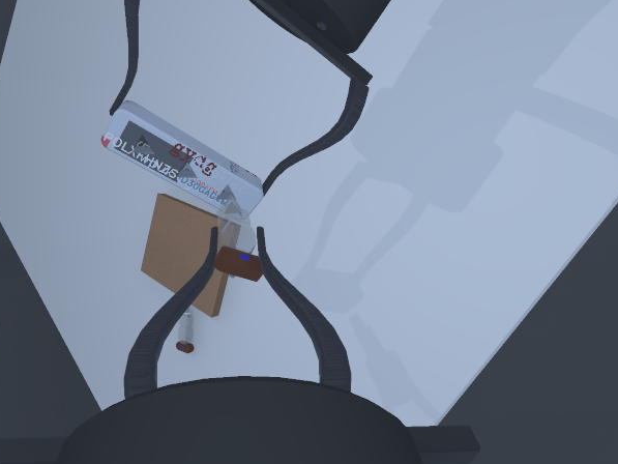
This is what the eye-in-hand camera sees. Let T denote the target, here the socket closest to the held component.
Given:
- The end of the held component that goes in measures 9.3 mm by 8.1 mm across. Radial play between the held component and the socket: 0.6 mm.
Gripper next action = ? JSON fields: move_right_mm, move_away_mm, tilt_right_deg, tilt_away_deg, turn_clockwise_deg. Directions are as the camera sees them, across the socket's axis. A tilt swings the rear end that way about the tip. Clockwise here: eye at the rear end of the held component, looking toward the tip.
{"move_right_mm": -2.2, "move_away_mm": 1.7, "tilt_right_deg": -5, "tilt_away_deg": -3, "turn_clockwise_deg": 6}
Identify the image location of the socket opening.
[226, 195]
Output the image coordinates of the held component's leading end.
[230, 200]
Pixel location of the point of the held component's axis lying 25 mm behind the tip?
[235, 231]
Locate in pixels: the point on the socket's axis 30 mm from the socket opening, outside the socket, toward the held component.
[226, 227]
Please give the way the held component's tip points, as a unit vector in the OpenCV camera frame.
[-0.13, -0.56, 0.82]
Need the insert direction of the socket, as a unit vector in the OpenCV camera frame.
[-0.05, -0.51, 0.86]
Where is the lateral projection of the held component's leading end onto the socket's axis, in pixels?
[226, 203]
